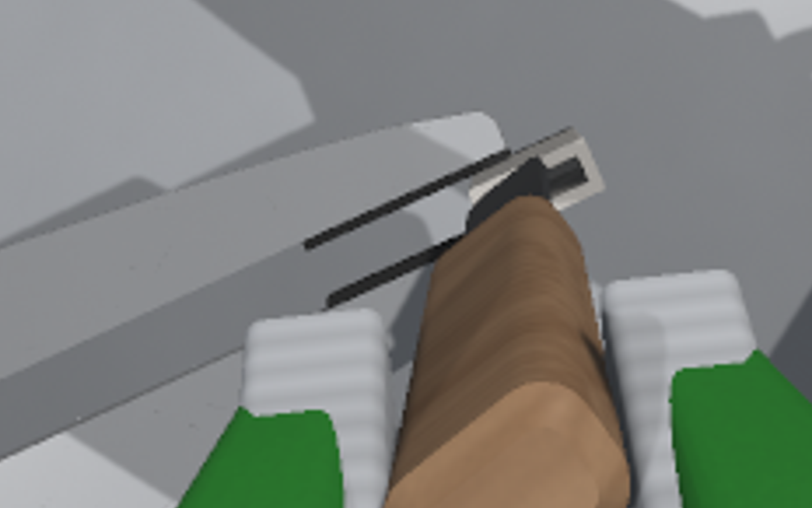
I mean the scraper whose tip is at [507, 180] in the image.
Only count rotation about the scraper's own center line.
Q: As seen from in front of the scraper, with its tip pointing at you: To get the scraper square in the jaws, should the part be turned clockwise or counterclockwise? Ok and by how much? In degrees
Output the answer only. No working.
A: counterclockwise, 31°
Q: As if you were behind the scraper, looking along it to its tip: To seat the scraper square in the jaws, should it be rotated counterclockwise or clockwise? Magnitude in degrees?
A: clockwise, 31°
